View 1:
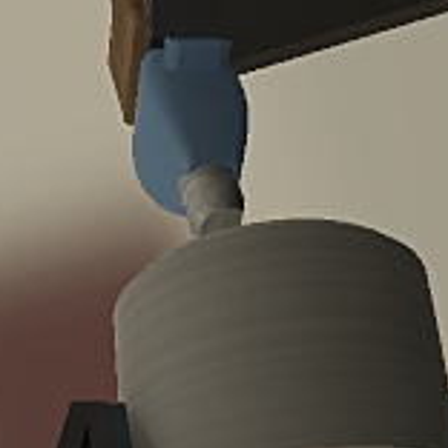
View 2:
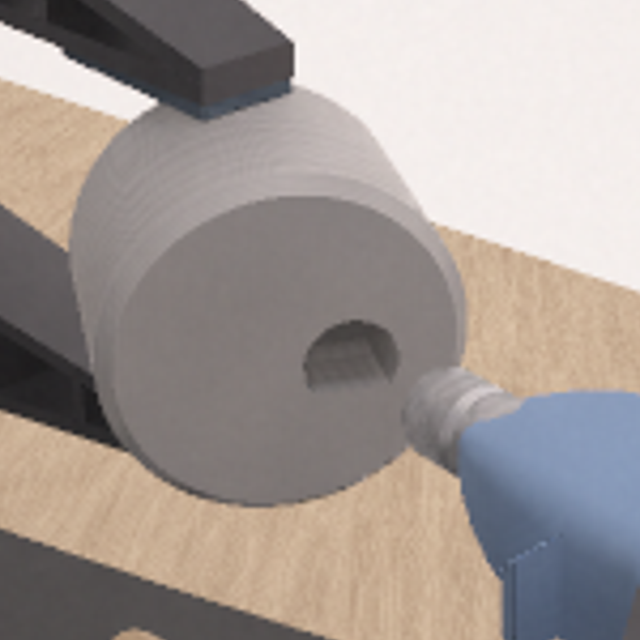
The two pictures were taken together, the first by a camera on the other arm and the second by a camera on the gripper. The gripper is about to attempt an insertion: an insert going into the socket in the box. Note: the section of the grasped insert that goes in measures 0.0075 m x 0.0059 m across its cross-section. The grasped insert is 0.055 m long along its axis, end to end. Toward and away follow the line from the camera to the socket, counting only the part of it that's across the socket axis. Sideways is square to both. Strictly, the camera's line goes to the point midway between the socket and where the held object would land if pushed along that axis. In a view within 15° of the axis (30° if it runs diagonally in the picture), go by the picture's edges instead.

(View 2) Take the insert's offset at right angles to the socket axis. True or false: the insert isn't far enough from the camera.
True
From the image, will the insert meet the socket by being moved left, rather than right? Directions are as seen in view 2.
Yes
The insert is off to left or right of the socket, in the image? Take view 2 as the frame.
Right
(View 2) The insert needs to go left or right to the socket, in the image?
Left
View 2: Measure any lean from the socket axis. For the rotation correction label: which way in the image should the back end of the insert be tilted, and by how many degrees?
Left, 22°
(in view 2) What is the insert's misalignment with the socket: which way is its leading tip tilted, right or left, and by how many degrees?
Left, 22 degrees
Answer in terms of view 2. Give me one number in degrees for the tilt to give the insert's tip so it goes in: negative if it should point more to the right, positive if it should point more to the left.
-22°
